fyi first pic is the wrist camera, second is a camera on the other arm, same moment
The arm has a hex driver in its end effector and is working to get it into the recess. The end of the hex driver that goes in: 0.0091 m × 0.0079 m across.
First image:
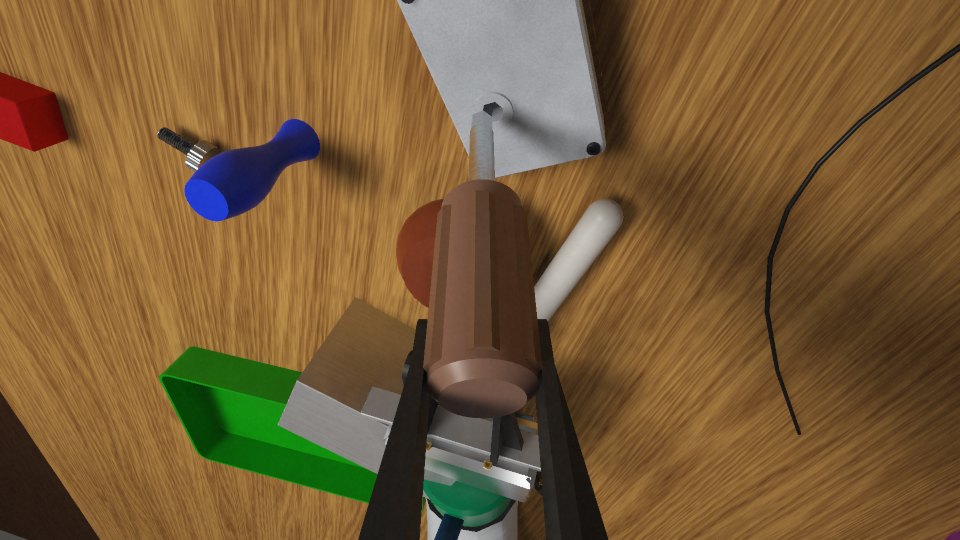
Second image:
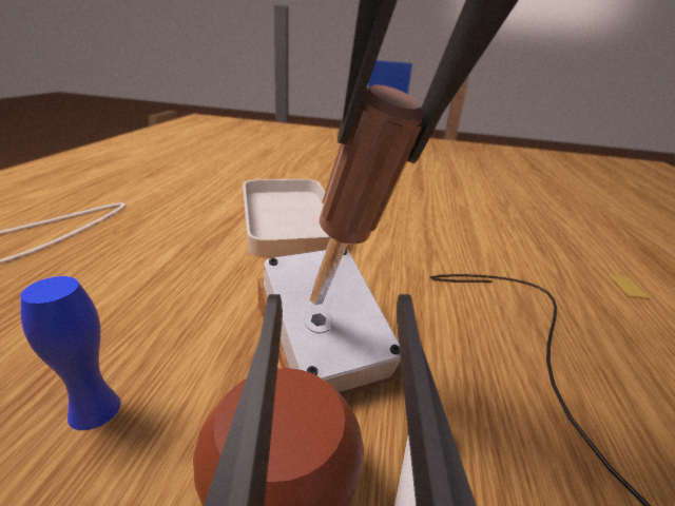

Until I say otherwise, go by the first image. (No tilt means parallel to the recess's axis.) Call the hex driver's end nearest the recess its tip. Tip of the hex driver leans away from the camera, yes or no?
Yes
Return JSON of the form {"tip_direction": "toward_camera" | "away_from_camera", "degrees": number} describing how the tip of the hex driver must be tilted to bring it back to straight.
{"tip_direction": "toward_camera", "degrees": 3}
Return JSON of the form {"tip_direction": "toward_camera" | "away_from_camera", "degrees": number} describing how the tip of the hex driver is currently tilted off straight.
{"tip_direction": "away_from_camera", "degrees": 3}
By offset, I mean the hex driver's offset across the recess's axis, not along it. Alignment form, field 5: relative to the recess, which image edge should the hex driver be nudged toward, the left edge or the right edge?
Right edge
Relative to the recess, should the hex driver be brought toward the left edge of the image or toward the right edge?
It should be brought toward the right edge.
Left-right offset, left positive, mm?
4.0 mm
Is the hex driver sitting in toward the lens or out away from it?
in
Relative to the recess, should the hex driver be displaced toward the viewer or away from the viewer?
Away from the viewer
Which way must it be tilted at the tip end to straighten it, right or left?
right
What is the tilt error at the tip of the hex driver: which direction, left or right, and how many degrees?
Left, 6°
